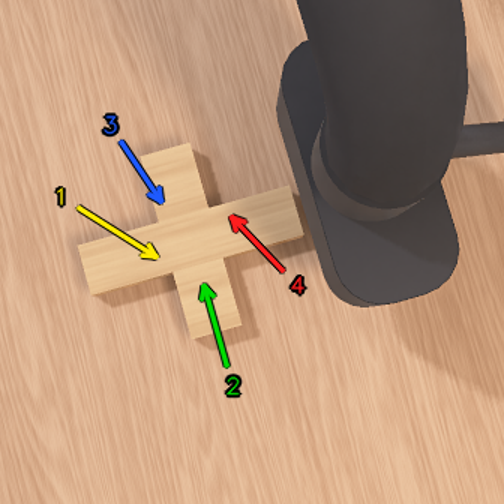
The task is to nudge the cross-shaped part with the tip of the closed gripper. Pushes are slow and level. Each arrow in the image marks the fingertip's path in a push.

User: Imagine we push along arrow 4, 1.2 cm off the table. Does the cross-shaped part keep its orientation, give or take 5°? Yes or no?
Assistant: No
